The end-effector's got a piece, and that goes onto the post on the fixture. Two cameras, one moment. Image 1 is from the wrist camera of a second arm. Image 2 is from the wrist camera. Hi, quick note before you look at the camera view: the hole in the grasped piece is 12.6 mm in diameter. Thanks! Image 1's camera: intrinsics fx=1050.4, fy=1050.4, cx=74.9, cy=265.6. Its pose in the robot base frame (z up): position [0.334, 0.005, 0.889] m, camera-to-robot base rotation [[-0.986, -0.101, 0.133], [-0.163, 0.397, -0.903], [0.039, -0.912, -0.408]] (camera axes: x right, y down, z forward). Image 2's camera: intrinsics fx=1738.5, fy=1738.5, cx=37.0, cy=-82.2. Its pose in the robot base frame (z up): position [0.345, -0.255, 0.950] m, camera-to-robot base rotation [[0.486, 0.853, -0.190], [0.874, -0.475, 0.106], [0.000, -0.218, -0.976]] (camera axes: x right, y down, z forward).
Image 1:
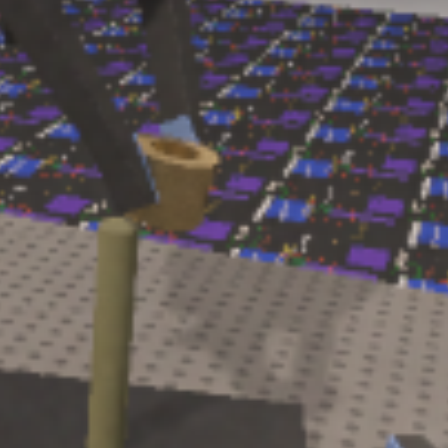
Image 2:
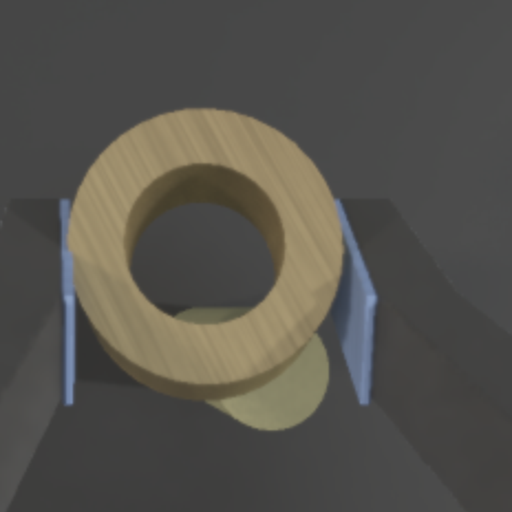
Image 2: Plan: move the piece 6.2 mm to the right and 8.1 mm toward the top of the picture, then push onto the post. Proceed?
Not yet. That move goes the wrong way. Tilt the piece's tail end 5 deg to the right and 7 deg toward the bottom of the picture, pivoting on its leading end. Move the piece 6.2 mm to the right and 8.1 mm toward the bottom of the picture. Then push it straight on.
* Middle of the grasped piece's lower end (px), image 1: (160, 214)
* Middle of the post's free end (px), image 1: (119, 225)
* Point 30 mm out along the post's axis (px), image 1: (126, 109)
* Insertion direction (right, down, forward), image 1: [-0.04, 0.91, 0.41]
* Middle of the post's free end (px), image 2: (269, 368)
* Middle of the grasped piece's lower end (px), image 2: (202, 274)
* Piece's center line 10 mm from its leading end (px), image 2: (203, 256)
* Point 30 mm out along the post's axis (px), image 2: (324, 383)
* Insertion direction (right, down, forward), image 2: [0.00, 0.22, 0.98]
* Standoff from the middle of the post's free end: 3.5 mm
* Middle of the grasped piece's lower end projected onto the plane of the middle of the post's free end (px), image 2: (198, 275)
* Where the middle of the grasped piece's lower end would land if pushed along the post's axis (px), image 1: (159, 227)
